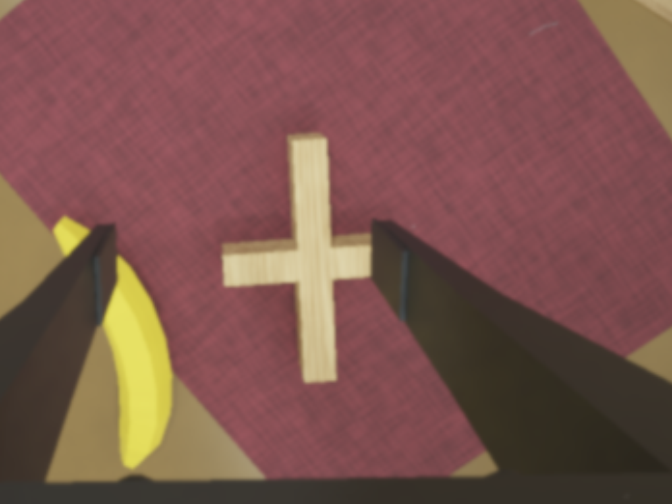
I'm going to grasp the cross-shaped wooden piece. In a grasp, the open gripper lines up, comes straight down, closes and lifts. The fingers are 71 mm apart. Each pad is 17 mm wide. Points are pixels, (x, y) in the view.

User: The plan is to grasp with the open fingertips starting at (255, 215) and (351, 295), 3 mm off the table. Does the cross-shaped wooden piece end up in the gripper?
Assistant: Yes.
